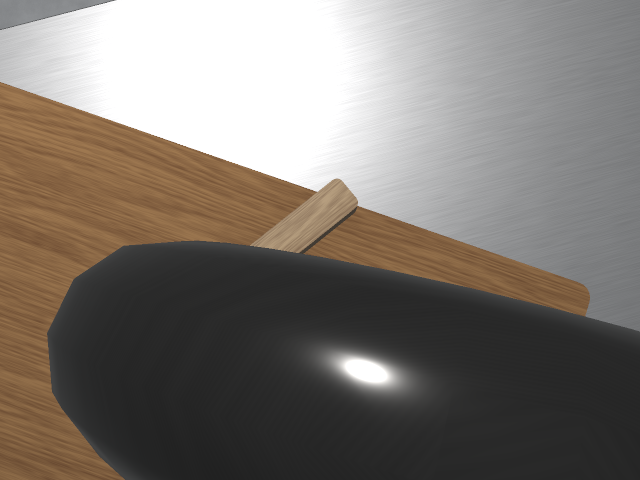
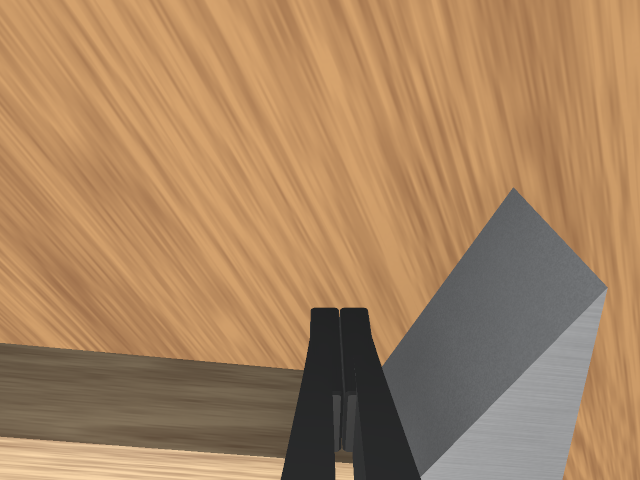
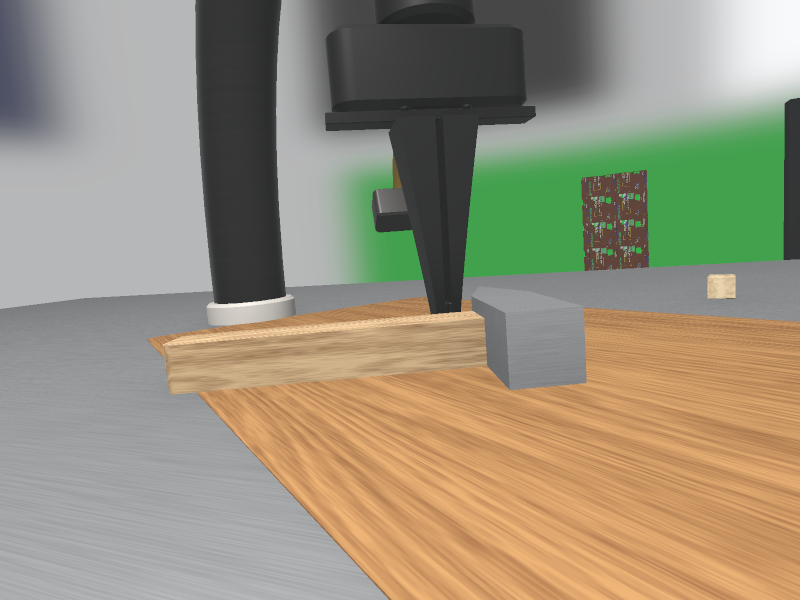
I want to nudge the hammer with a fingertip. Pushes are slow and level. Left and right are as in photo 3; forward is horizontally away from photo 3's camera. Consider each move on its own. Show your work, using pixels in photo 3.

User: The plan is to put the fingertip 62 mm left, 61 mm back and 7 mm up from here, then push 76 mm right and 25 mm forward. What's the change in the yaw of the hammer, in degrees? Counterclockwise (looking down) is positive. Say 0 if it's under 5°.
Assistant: Center of mass: (497, 329)
Path: (322, 360) to (480, 337)
Looking along the push, its line passes 2 mm left of the center of mass.
The fingertip meets that side 74° from head-on, so it slides along it, and the force ends up left of the center of mass.
That turns it clockwise.
Answer: -23

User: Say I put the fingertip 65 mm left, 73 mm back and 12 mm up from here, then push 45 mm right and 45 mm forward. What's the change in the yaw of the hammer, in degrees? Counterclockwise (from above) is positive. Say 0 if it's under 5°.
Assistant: Center of mass: (497, 329)
Path: (310, 356) to (413, 329)
Looking along the push, its line passes 34 mm left of the center of mass.
Pushing on the left turns it clockwise.
Answer: -25

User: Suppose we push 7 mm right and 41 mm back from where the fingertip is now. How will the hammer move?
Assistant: Center of mass: (497, 329)
Path: (447, 339) to (469, 354)
Looking along the push, its line passes 17 mm right of the center of mass.
Pushing on the right turns it counterclockwise.
Answer: It slides, and turns counterclockwise by about 25° (seen from above).

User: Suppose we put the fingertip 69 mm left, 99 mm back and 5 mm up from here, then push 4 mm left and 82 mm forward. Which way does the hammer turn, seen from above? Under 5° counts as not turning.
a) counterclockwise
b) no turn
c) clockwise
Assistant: Center of mass: (497, 329)
Path: (287, 393) to (317, 347)
Looking along the push, its line passes 95 mm left of the center of mass.
Pushing on the left turns it clockwise.
Answer: c
